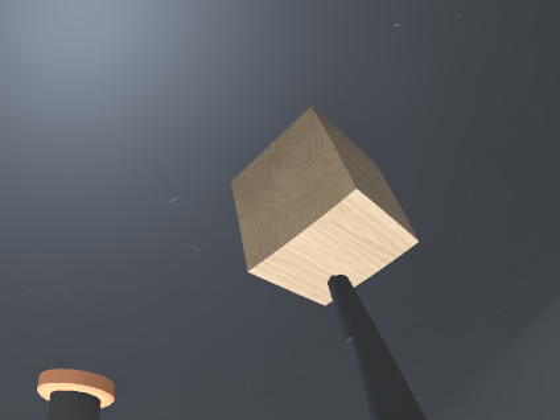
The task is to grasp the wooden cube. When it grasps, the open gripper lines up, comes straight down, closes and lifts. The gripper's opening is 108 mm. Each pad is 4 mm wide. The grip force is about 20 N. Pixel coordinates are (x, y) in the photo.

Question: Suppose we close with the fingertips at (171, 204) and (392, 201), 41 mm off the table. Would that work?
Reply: No.
